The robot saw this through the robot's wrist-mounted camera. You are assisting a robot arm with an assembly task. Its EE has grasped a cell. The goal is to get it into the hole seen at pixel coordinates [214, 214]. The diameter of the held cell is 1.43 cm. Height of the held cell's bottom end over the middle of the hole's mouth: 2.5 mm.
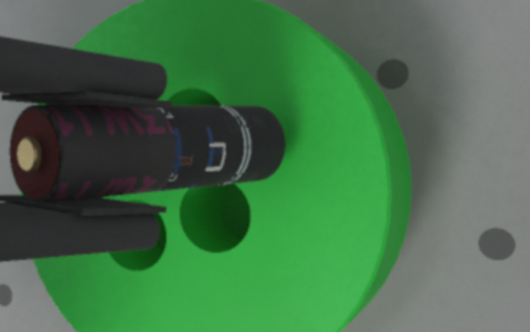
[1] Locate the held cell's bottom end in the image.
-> (255, 143)
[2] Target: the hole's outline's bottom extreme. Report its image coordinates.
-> (216, 252)
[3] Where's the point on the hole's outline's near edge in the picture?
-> (250, 213)
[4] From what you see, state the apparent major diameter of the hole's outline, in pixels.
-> 76 px
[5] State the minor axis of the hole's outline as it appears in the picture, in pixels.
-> 70 px
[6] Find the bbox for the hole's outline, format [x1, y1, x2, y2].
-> [179, 177, 250, 252]
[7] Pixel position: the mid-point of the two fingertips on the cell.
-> (121, 153)
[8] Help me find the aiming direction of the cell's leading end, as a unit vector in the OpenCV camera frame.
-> [0.78, -0.04, 0.63]
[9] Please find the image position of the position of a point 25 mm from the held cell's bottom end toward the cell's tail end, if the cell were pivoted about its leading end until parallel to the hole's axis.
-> (205, 138)
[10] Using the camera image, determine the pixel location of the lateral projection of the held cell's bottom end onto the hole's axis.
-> (209, 215)
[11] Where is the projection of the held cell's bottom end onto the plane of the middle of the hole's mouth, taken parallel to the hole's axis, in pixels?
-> (259, 143)
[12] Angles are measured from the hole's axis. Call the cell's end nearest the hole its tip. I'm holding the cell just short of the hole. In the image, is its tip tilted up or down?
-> Up
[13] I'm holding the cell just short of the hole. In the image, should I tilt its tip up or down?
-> Down
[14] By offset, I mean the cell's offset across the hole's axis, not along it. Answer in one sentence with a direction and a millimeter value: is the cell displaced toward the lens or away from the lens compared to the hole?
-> It is displaced 10.2 mm toward the lens.
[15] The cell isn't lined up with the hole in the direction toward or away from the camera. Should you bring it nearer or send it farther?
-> Farther
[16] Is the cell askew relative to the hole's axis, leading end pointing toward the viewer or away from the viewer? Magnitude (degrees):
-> Toward, 21°
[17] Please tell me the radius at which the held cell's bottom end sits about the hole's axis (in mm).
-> 16.9 mm
